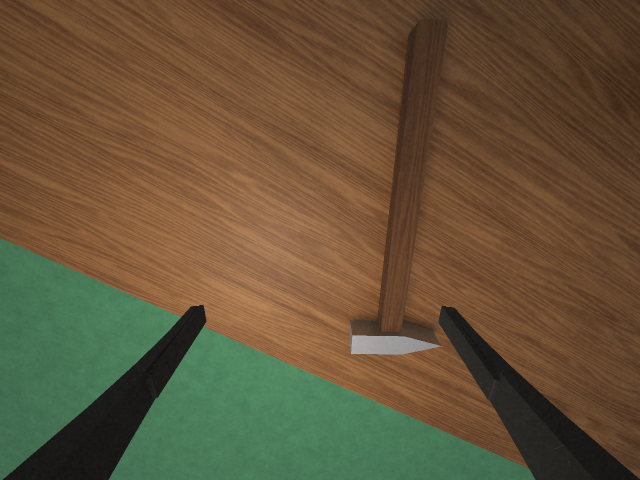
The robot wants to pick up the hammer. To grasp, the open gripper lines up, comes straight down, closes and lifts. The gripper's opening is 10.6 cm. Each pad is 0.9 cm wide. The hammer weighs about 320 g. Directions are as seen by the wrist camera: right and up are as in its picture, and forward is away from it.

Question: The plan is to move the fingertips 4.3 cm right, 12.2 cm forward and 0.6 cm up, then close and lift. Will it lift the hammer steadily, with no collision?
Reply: No.

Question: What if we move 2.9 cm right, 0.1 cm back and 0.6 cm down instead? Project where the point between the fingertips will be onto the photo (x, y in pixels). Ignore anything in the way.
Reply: [386, 326]

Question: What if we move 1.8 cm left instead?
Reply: [282, 313]
